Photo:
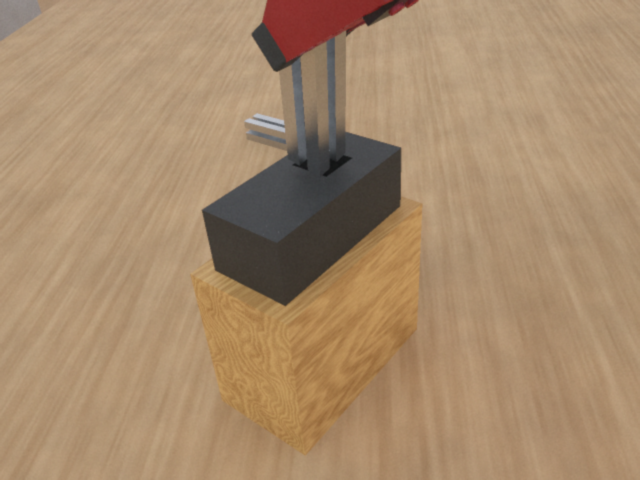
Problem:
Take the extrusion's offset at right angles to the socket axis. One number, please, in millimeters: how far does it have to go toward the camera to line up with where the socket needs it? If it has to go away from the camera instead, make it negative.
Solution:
-2.4 mm
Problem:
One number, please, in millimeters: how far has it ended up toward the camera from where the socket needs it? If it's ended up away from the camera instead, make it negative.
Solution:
+2.4 mm
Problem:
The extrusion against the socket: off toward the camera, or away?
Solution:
toward the camera
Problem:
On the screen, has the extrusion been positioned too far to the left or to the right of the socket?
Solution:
It has been positioned too far to the left.
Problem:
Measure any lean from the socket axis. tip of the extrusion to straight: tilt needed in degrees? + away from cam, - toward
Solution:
-17°
